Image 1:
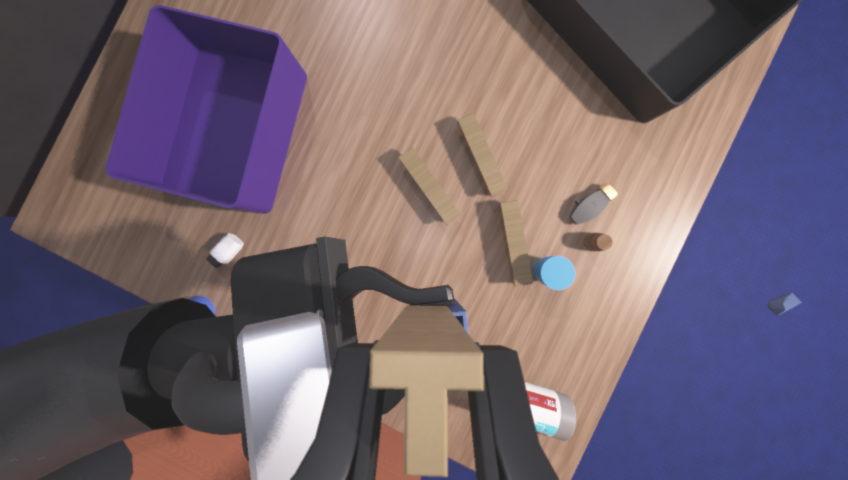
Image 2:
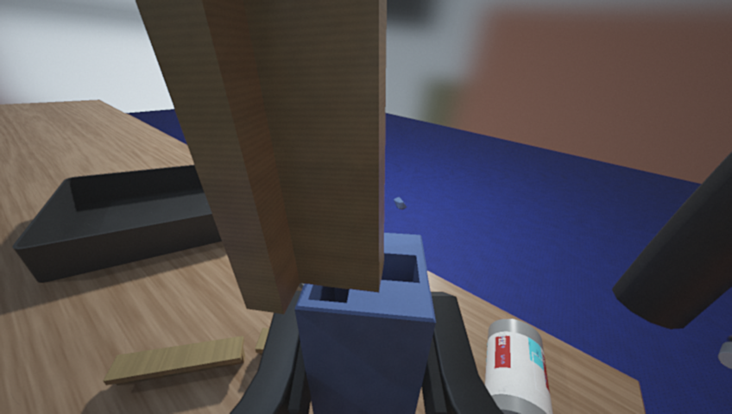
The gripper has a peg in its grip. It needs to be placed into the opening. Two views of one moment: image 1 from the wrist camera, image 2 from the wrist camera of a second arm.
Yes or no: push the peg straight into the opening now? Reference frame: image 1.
No. Swing the peg's rear end 2° down in the image, pivoting on its leading end. Turn it 5° counterclockwise, as seen from its rear end. Move the peg 7.6 mm right and 5.8 mm down in the image. Then push it straight in.
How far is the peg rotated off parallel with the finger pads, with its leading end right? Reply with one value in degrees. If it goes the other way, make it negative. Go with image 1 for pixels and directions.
0
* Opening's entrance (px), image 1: (443,338)
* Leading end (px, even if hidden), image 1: (426,326)
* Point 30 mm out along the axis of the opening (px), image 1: (448,358)
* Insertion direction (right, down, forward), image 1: [0.03, 0.11, 0.99]
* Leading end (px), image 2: (327,272)
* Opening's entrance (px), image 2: (368,264)
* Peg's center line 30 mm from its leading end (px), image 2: (300,64)
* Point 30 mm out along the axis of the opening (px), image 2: (373,98)
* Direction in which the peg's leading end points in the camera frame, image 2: [0.04, 0.88, 0.48]
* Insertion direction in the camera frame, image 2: [0.00, 0.87, 0.49]
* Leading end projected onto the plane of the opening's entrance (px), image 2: (328,291)
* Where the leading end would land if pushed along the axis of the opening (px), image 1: (426,324)
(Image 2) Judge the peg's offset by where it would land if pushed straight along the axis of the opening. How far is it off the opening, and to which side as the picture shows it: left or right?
7.4 mm to the left
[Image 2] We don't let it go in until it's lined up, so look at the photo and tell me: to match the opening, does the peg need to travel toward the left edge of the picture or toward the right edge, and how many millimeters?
Toward the right edge, 7.4 mm
